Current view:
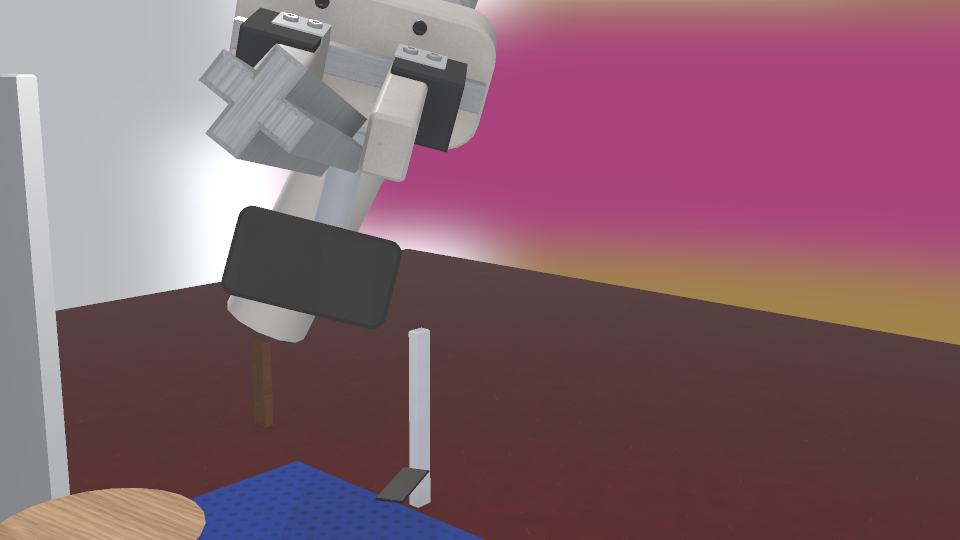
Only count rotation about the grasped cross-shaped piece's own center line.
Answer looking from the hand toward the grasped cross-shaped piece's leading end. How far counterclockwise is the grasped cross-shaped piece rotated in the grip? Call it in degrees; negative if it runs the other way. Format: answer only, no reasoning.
25
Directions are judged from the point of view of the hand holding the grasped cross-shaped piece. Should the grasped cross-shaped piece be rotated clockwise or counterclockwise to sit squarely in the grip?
clockwise
